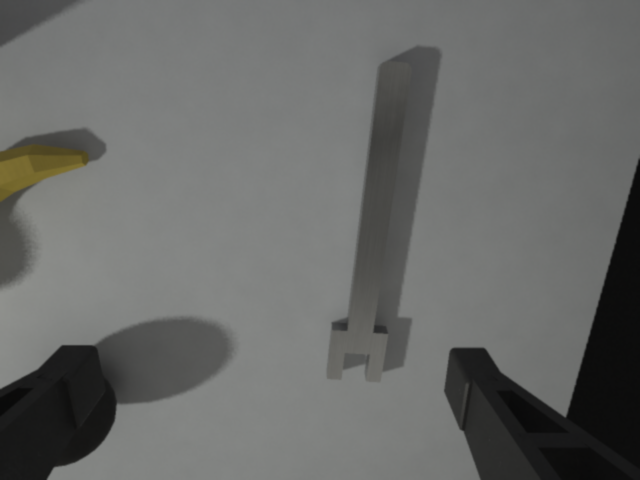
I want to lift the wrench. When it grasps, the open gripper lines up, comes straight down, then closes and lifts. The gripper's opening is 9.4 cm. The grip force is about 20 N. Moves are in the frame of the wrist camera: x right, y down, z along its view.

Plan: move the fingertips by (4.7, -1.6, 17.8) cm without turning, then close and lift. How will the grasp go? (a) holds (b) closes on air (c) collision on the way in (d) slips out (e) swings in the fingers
a
